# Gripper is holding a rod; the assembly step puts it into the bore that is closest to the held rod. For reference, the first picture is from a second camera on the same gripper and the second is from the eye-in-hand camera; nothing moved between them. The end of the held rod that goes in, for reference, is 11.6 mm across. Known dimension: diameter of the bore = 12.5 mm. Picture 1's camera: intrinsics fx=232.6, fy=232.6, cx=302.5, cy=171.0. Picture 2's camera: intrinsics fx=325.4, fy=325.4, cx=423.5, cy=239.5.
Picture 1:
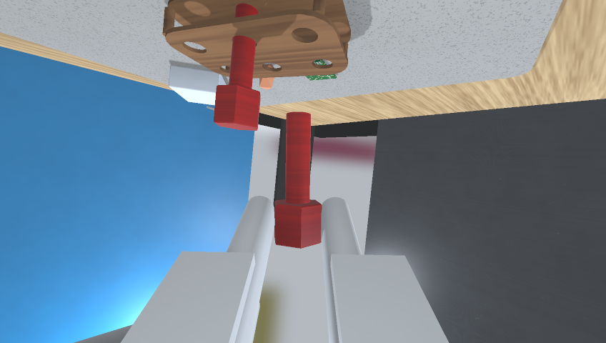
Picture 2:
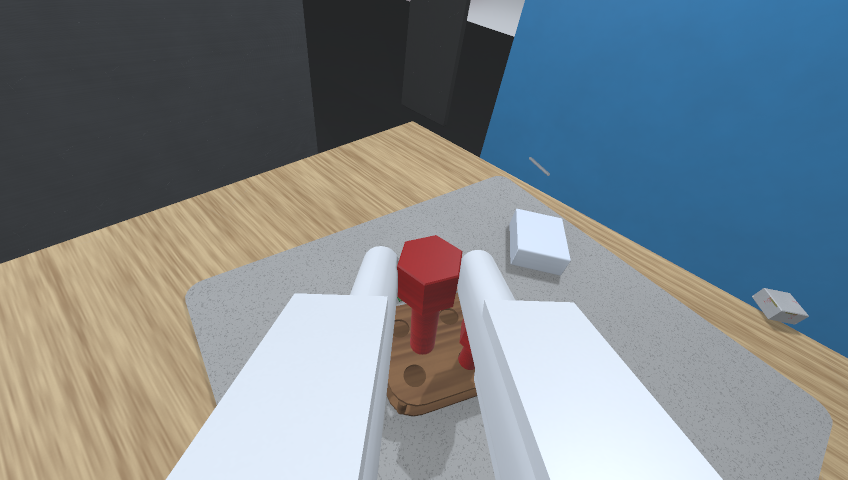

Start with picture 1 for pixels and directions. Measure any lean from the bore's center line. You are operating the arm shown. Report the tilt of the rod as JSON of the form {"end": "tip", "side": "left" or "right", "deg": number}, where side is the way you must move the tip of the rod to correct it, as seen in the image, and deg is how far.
{"end": "tip", "side": "right", "deg": 5}
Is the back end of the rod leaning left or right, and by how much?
Right, 5°
